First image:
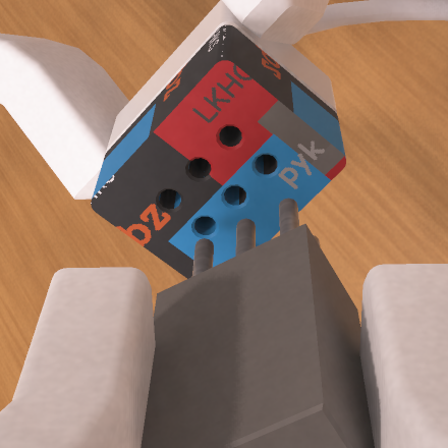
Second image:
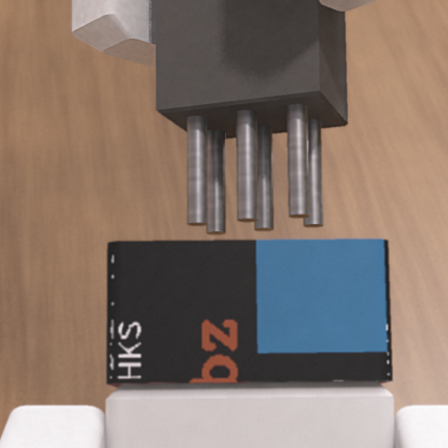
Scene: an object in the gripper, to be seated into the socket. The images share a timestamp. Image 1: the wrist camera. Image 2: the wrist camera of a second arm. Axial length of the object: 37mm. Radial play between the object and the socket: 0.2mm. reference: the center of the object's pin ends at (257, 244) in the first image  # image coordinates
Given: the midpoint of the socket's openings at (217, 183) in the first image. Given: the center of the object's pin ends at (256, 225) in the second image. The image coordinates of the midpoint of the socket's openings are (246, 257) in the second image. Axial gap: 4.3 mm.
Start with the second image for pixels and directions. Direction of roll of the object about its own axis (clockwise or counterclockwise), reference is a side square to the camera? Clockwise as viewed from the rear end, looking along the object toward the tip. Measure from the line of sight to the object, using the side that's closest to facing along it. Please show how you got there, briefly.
Across its tip, its midline runs from (200, 229) to (313, 220)
Square to the camera, that would run from (196, 225) to (315, 224)
So it's rolled about 18° clockwise
So: Clockwise
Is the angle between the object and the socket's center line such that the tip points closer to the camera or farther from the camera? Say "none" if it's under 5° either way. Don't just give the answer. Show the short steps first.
Tip at (256, 225)
20 mm back along its center line: (253, 28)
If it were straight, that would be at (253, 28)
The difference has a component of 0.0 px farther from the camera
At about 3.86 px/mm, that's 0.0 / 3.86 = 0.0 mm
Its rear end leans asin(0.0 / 20) = 0° that way
So: none
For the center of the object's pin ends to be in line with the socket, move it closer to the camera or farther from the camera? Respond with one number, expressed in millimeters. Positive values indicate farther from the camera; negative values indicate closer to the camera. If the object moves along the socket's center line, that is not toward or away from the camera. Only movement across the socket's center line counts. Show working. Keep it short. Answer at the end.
The second image: tip at (256, 225), socket at (246, 257)
The first image: tip at (257, 244), socket at (217, 183)
Let g be the gap along the axis, d the offset away from the second image's camera, and s the offset to the right in the second image
s ≈ 0.9 mm
In the second image it looks 3.1 mm out along the axis: 0.99 g - 0.16 d = 3.1
In the first image it looks 4.7 mm across the axis (right is positive): 0.78 d - 0.62 s = 4.7
Solving: g = 4.2 mm, d = 6.7 mm
So: -6.7
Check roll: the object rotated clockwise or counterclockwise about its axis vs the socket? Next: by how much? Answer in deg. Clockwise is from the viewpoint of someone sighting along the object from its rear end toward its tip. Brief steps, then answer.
Across its tip, its midline runs from (200, 229) to (313, 220)
Matched to the socket, that would run from (196, 225) to (315, 224)
So it's rolled about 20° clockwise
So: Clockwise, 20°
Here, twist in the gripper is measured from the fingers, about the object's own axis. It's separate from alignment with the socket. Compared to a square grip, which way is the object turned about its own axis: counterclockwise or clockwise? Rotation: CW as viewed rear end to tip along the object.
Counterclockwise
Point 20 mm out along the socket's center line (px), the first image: (210, 284)
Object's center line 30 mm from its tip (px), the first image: (259, 436)
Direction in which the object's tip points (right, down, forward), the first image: [-0.02, -0.45, 0.89]
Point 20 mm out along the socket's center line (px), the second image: (244, 44)
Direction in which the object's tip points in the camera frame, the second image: [0.01, 0.99, -0.13]
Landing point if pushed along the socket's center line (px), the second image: (256, 268)
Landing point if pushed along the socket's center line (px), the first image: (257, 224)
